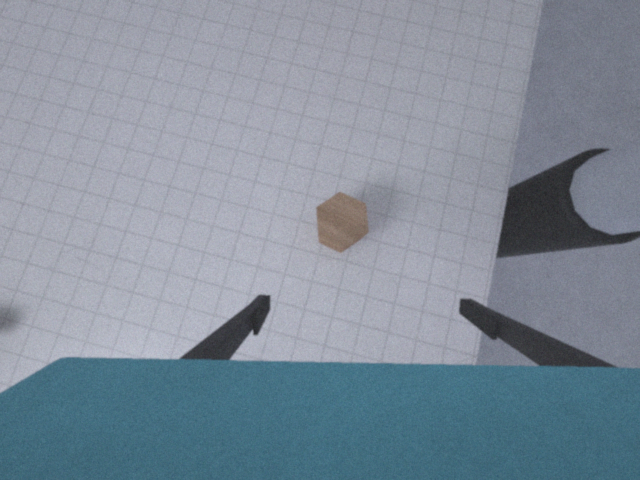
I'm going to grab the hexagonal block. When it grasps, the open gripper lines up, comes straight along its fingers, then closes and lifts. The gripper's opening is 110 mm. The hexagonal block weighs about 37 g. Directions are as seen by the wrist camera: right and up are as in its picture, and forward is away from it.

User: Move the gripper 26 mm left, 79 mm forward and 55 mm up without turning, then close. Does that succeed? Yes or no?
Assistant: Yes
